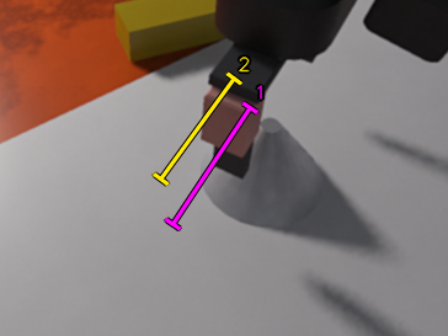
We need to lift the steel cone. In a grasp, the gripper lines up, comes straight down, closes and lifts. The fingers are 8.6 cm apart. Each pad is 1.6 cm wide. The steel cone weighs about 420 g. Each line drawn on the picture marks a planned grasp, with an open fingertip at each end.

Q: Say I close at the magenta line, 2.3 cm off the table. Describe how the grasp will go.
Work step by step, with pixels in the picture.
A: Open fingertips: [172, 224] and [250, 107]
Way in: clear.
The fingers overlap it by 0.9 cm from their tips.
They only catch its edge, so the first finger pushes it aside.
Answer: A finger catches its edge, and pushes it aside.
